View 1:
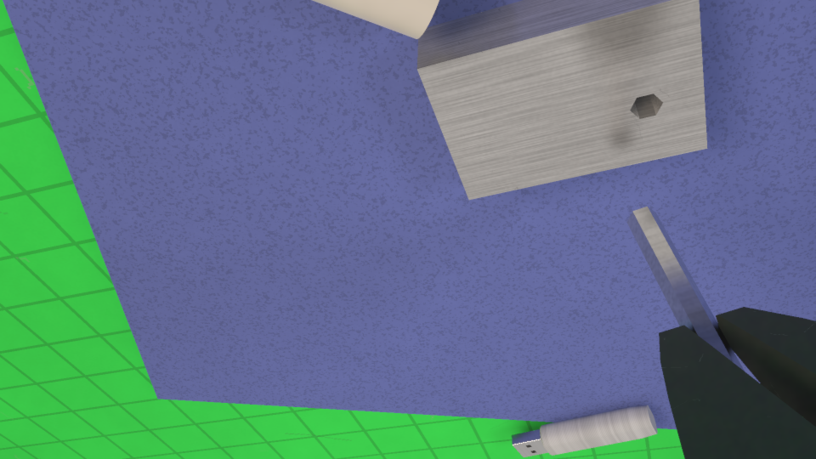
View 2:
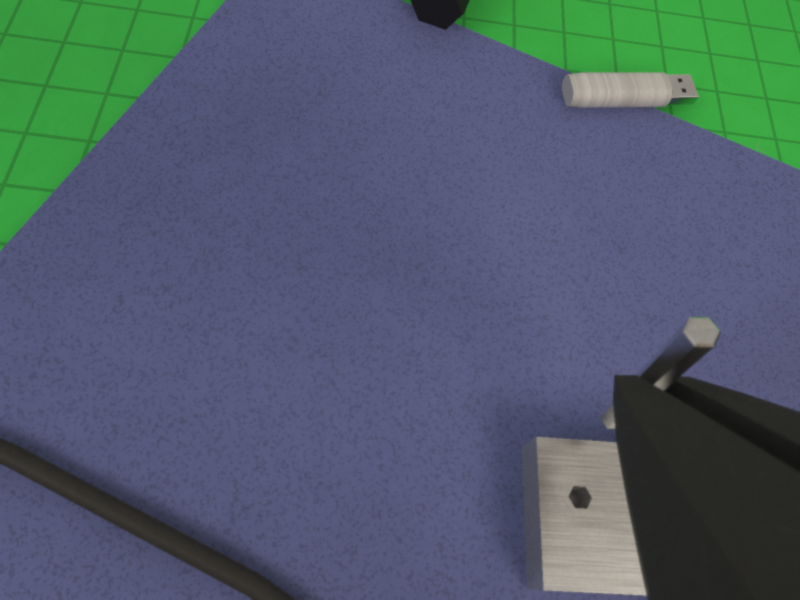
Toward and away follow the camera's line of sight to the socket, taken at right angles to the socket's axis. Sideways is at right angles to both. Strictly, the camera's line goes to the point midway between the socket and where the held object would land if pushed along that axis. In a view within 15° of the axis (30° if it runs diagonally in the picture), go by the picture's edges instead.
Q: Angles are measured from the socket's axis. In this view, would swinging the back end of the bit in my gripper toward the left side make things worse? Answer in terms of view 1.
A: No

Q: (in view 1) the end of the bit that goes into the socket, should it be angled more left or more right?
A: right

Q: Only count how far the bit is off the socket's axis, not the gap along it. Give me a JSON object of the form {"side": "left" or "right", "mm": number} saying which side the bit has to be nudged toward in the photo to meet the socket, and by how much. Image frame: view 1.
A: {"side": "right", "mm": 7.1}

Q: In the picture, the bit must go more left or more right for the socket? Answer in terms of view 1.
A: More right

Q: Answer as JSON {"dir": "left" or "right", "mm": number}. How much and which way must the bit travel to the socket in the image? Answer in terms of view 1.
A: {"dir": "right", "mm": 7.1}

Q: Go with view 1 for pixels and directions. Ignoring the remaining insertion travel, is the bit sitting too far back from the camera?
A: Yes.
